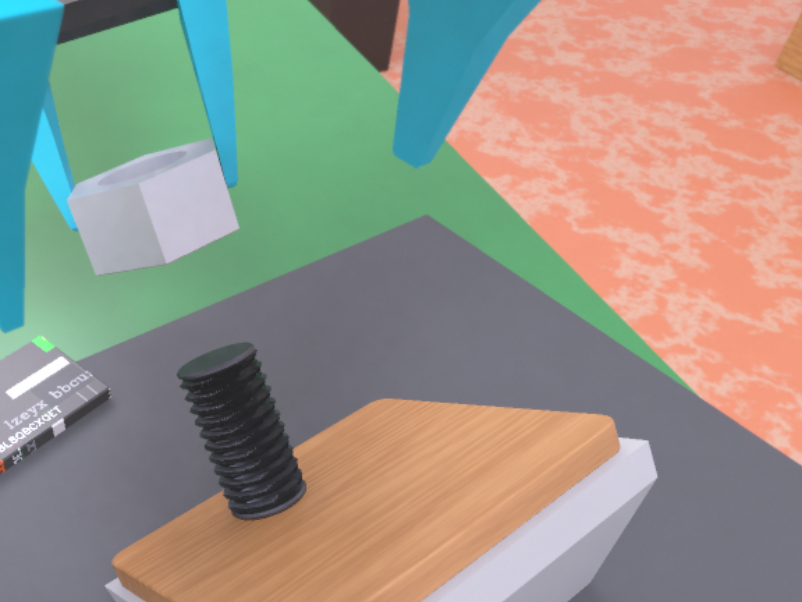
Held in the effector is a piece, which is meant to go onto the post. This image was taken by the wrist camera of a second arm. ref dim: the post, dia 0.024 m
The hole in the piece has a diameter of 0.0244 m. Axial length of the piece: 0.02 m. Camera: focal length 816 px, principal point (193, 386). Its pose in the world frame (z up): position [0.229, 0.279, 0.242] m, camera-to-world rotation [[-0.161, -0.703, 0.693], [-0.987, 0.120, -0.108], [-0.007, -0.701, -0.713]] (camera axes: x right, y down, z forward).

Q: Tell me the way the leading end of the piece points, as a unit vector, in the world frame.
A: [-0.39, -0.25, -0.89]
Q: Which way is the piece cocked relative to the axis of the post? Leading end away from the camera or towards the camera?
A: away
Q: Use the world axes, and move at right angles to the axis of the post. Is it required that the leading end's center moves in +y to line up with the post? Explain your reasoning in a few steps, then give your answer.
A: Move right ≈ 0.6 mm, along [0.08, -0.96, 0.27]
Move away from the camera ≈ 2.0 mm, along [0.84, -0.08, -0.54]
y: 0.6 × -0.96 + 2.0 × -0.08 = -0.7 mm
Answer: no
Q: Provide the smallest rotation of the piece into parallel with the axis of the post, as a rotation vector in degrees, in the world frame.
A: [-2, 10, -2]
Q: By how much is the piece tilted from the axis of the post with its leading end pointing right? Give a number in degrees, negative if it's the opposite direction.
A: -2
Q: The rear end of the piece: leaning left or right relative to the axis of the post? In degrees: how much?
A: 2° right
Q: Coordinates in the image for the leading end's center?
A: (167, 242)
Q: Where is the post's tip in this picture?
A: (214, 357)
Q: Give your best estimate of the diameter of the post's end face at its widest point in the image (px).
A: 78
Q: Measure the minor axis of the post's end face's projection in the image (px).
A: 16
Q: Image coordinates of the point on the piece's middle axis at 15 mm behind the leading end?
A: (148, 188)
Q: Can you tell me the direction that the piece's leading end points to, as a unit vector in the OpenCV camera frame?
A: [0.31, 0.87, 0.39]
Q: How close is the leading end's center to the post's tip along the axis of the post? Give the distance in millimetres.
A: 34.3 mm
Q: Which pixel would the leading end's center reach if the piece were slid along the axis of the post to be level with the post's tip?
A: (213, 360)
